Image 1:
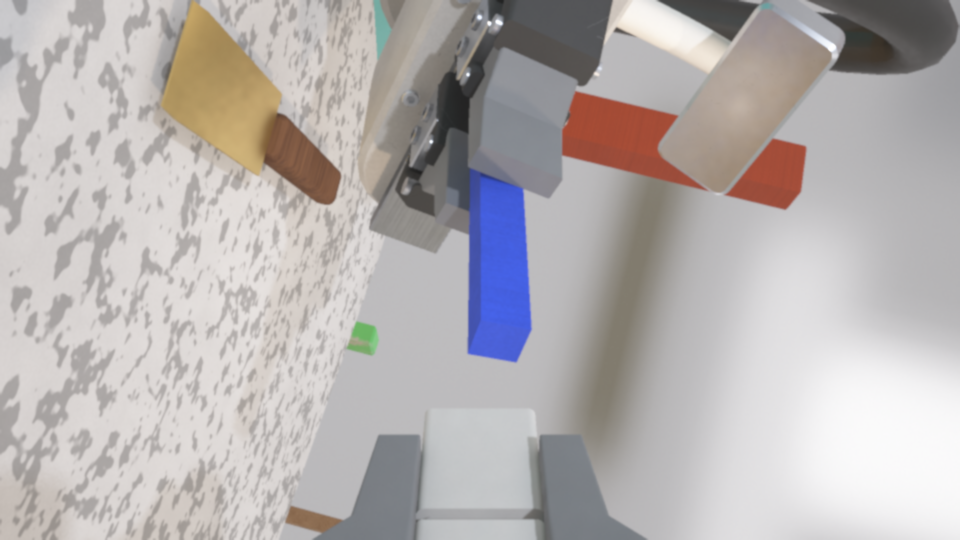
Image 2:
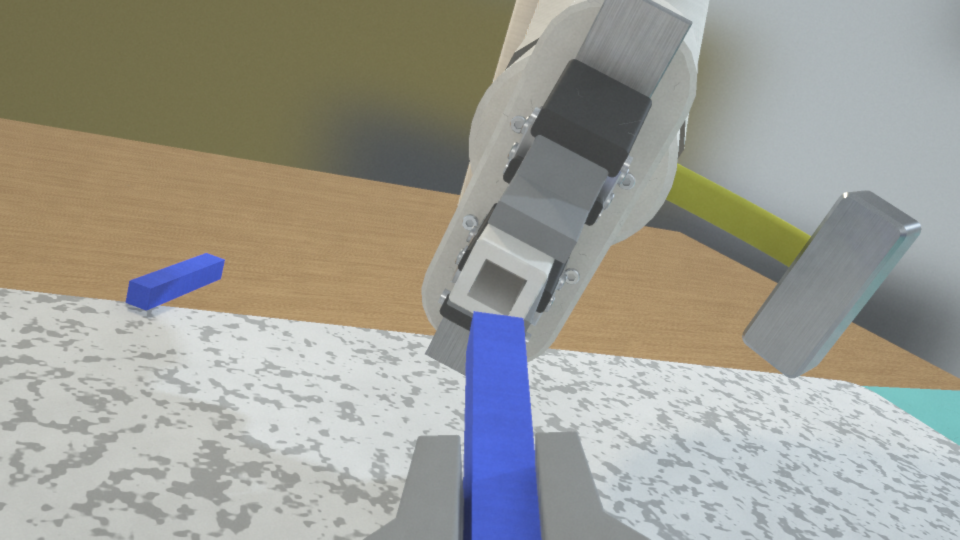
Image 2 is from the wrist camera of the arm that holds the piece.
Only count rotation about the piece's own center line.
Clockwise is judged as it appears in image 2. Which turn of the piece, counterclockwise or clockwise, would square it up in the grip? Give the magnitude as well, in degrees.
counterclockwise, 11°
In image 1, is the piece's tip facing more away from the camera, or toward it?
toward
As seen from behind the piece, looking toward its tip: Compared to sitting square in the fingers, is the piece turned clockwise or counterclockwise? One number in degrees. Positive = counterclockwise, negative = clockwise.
-11
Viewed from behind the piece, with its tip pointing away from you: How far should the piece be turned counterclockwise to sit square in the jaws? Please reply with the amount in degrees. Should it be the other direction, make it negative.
11
